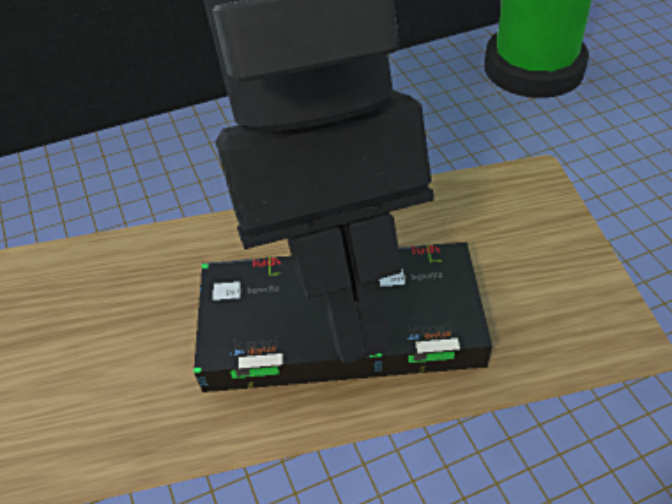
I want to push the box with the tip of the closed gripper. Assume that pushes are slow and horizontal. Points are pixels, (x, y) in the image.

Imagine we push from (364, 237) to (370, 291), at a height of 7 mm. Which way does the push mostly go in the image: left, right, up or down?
down

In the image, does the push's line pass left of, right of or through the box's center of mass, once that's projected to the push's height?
Right of it

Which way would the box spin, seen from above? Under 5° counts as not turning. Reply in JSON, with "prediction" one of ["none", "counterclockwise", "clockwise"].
{"prediction": "clockwise"}
